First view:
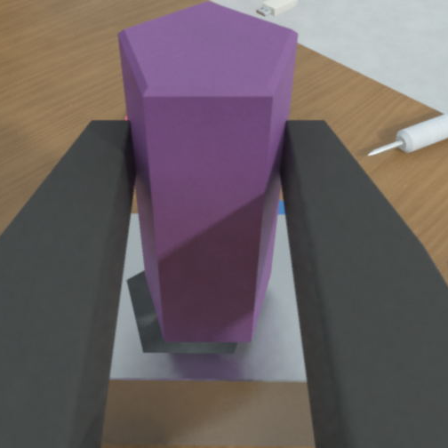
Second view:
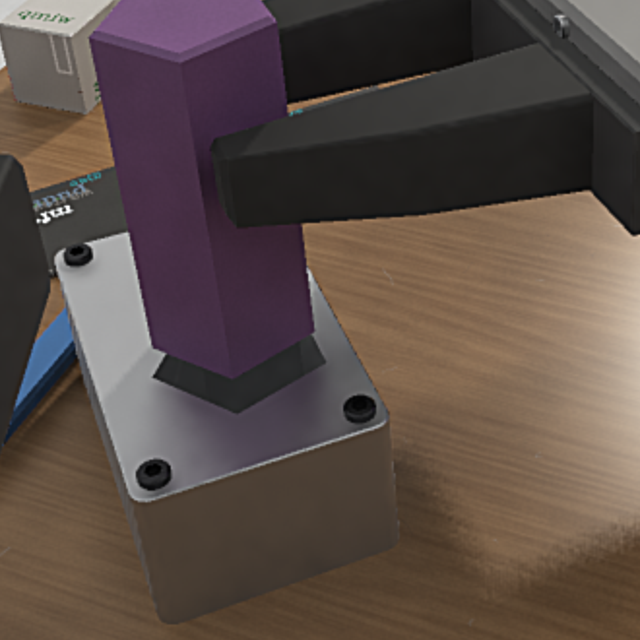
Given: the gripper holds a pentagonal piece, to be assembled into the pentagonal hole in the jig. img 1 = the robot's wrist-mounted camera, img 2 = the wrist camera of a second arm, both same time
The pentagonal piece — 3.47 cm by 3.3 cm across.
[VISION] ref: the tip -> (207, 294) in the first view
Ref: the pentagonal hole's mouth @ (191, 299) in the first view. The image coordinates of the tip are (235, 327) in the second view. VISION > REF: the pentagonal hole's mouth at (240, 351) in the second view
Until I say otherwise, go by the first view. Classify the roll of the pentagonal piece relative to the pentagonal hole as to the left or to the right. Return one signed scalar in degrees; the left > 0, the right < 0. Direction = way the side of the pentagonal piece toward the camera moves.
-1
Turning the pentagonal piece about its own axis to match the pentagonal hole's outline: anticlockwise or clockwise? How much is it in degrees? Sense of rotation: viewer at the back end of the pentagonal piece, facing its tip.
1 degree clockwise
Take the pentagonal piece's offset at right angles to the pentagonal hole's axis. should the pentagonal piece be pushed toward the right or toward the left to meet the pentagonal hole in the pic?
toward the left
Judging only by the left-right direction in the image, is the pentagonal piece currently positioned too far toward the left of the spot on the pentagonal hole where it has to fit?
No
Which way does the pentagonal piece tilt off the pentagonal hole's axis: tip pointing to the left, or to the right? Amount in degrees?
1 degree left
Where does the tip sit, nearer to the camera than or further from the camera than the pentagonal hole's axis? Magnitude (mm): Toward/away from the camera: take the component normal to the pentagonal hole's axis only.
0.8 mm nearer
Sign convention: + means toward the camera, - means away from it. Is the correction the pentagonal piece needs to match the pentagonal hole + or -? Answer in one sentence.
The correction is -.
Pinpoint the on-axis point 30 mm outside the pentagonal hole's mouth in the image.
(186, 226)
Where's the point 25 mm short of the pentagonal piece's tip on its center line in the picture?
(207, 233)
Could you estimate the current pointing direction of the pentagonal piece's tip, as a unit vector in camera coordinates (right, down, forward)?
[0.00, 0.77, 0.63]
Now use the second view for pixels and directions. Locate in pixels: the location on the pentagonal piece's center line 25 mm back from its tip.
(220, 235)
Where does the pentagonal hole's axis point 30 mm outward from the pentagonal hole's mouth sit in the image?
(223, 241)
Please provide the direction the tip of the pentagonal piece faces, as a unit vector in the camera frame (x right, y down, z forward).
[0.03, 0.83, 0.56]
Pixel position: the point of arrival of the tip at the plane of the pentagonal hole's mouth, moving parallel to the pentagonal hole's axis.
(236, 337)
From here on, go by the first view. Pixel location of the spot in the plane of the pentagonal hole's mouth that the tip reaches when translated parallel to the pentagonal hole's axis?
(208, 300)
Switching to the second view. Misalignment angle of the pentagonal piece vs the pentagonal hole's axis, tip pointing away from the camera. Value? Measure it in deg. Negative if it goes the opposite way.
-1
